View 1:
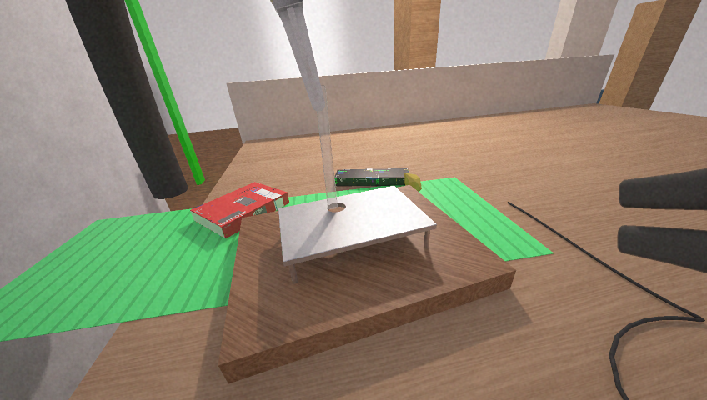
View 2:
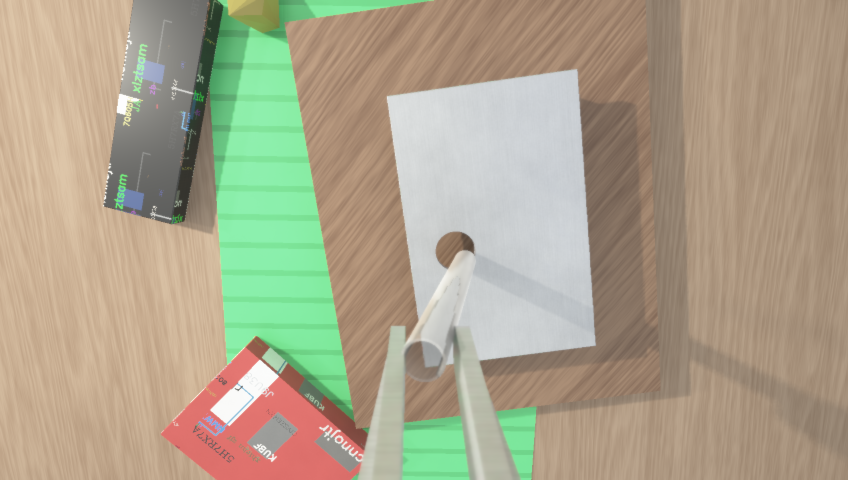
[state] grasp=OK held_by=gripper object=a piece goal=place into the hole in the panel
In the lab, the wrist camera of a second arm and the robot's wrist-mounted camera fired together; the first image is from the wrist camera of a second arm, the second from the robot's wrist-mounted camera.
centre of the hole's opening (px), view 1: (336, 207)
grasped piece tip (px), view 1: (332, 207)
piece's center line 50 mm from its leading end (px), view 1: (327, 161)
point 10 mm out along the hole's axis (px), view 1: (335, 199)
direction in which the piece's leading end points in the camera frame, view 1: [0.08, 0.95, 0.29]
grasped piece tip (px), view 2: (465, 260)
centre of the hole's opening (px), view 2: (455, 251)
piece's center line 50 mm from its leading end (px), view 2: (454, 285)
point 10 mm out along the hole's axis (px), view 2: (457, 255)
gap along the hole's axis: 2.8 mm
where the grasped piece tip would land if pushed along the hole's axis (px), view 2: (464, 259)
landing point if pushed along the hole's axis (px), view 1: (332, 209)

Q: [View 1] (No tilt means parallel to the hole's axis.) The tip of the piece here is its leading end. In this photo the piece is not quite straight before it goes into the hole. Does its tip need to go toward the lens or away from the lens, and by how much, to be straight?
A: Away from the lens, 12°

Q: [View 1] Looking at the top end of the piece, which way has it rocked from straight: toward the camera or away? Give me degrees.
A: Away from the camera, 12°

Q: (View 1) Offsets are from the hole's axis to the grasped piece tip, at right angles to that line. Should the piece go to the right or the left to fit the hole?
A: It should go to the right.

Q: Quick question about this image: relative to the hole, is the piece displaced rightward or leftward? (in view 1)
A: It's displaced leftward.

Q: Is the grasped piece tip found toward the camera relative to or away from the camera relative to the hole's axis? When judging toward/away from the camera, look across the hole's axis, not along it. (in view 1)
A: toward

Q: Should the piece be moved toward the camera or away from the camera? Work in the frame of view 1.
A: away from the camera

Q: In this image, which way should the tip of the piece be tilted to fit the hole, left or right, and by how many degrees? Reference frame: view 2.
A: Left, 12 degrees
